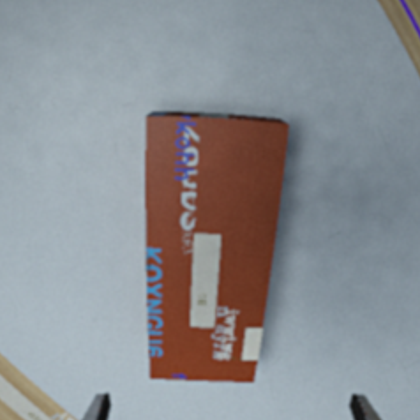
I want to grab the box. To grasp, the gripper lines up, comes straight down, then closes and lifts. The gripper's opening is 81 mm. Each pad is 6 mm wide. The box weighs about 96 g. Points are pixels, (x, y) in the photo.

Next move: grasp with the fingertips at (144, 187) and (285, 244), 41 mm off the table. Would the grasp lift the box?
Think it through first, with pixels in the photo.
Way in: clear.
Between the pads: nothing. They close 11 mm short of it.
Answer: No
